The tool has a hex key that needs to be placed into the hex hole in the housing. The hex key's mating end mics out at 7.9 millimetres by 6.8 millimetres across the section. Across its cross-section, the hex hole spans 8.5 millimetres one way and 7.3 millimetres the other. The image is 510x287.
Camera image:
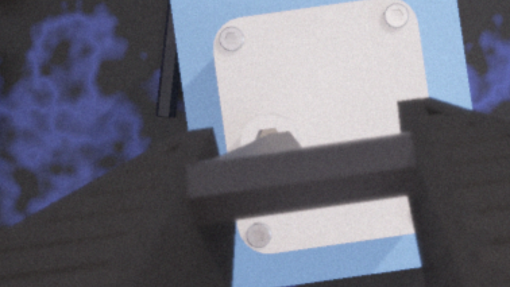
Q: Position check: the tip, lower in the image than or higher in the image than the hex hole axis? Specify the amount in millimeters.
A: 1 mm higher
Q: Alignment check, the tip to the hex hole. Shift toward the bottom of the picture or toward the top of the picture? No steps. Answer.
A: down
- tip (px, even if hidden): (282, 148)
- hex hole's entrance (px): (269, 142)
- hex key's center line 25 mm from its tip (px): (267, 160)
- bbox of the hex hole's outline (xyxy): [253, 127, 284, 158]
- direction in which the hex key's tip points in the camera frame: [0.00, 0.02, 1.00]
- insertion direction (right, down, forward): [0.00, 0.02, 1.00]
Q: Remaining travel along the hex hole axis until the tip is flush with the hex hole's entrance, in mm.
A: Unclear when looking along the axis: roughly 31 to 50 mm. A look from the side would help.
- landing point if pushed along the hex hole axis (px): (297, 137)
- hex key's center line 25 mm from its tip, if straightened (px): (267, 160)
